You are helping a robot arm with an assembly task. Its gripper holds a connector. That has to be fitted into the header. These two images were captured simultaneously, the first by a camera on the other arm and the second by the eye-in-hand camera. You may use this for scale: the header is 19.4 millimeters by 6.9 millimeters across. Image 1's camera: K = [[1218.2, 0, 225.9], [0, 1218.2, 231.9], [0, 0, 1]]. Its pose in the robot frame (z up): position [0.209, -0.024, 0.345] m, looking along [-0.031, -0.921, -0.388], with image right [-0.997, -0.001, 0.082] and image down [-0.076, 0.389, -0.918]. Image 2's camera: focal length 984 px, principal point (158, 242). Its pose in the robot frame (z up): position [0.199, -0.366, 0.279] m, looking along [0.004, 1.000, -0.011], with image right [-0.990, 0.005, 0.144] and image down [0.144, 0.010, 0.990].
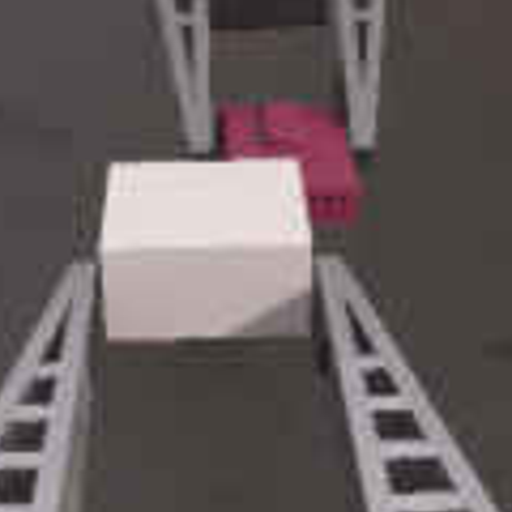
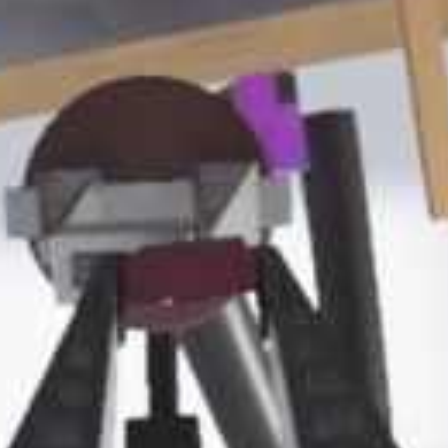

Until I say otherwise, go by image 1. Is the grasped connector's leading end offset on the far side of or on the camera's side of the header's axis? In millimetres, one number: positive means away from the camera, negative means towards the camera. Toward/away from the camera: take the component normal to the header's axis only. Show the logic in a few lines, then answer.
Leading end at (293, 204), header at (205, 202)
Gap along the axis ≈ 1.8 mm
Pushed straight in, it lands at (294, 210)
Its miss has a component of 15.9 px away from the camera
Scale that way ≈ 6.14 px/mm
Offset = 15.9 / 6.14 = 2.6 mm
Answer: 2.6

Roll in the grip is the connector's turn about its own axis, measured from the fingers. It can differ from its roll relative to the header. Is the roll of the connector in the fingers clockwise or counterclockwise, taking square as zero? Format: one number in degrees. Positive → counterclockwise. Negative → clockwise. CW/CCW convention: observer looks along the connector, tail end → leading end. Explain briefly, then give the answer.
Across its leading end, its midline runs from (228, 202) to (358, 206)
Square in the fingers, that would run from (228, 206) to (359, 202)
So it's rolled about 4° counterclockwise
Answer: 4

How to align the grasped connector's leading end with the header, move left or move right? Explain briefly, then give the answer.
Leading end at (293, 204), header at (205, 202)
Gap along the axis ≈ 1.8 mm
Pushed straight in, it lands at (294, 210)
Its miss has a component of 88.6 px right
Scale that way ≈ 6.98 px/mm
Offset = 88.6 / 6.98 = 12.7 mm
Answer: left

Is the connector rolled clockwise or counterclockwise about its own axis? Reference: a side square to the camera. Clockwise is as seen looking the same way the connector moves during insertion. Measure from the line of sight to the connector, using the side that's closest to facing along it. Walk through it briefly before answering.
Across its leading end, its midline runs from (228, 202) to (358, 206)
Square to the camera, that would run from (229, 217) to (358, 191)
So it's rolled about 14° counterclockwise
Answer: counterclockwise

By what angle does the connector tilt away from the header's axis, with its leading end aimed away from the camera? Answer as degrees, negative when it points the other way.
-1
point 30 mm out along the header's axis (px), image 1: (203, 116)
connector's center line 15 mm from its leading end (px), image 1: (285, 161)
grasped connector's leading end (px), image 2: (192, 257)
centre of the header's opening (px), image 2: (122, 268)
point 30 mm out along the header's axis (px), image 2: (110, 294)
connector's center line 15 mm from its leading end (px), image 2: (191, 267)
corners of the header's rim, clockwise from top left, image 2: (69, 252), (174, 247), (176, 284), (71, 289)
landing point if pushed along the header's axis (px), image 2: (192, 256)
